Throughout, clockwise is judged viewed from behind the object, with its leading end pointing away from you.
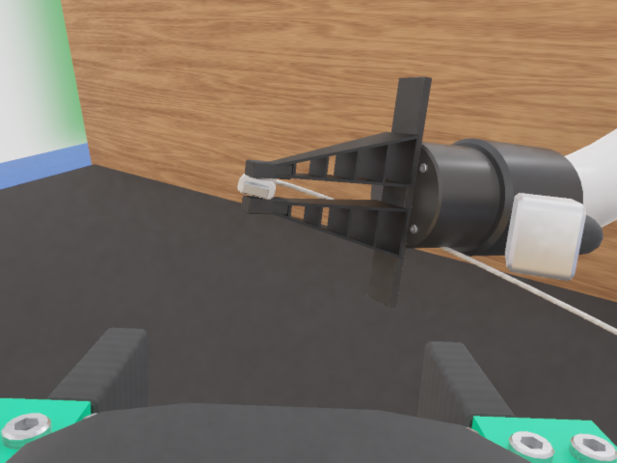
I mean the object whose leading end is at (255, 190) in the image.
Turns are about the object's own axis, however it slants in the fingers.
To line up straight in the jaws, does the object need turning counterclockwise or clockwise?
clockwise
